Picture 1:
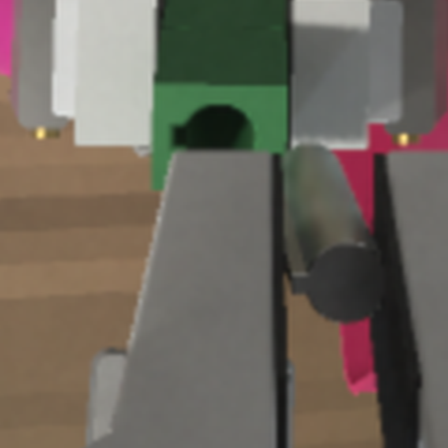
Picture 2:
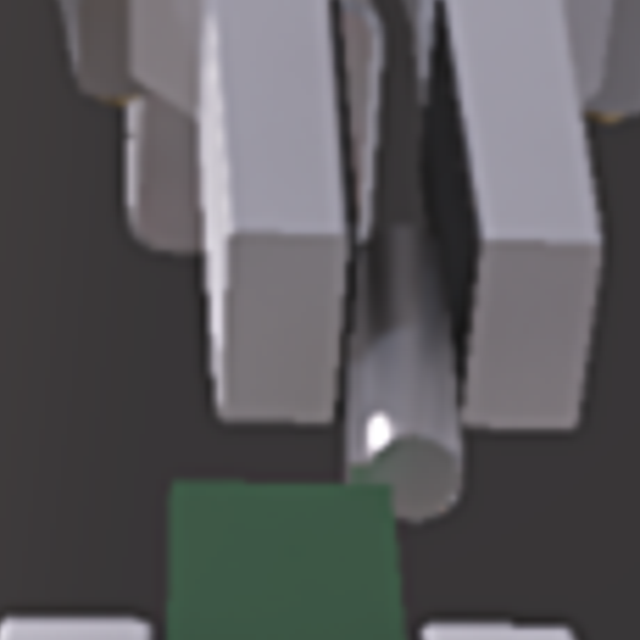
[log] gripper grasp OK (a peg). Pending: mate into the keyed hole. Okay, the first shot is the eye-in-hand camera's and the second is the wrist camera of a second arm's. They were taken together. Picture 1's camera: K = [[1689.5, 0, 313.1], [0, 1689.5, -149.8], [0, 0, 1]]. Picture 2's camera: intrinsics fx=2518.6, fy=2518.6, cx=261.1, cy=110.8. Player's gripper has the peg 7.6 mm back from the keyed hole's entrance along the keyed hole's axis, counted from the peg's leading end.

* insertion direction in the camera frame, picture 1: [-0.03, -0.25, 0.97]
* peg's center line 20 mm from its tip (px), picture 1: (326, 224)
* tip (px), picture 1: (308, 175)
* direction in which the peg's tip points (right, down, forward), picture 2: [-0.03, 0.35, -0.94]
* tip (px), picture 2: (413, 477)
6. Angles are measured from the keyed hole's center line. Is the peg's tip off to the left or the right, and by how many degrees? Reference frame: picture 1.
The left, 3°
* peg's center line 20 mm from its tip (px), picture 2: (407, 358)
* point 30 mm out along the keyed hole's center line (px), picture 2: (271, 303)
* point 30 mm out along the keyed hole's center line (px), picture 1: (211, 265)
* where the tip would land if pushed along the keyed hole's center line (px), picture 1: (307, 146)
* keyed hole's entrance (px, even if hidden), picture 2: (278, 553)
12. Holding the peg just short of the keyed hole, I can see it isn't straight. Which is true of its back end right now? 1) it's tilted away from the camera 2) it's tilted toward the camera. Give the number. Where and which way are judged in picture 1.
2
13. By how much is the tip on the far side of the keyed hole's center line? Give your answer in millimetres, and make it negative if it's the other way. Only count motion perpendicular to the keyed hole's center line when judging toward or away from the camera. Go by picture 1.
1.1
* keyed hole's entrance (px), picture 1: (219, 138)
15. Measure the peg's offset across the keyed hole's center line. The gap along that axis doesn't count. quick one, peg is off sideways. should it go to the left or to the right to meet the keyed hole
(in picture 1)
to the left
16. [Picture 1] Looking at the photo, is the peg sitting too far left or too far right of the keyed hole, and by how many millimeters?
Too far right, 10.1 mm
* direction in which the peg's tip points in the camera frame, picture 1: [-0.09, -0.05, 0.99]
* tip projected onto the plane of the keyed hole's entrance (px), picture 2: (420, 546)
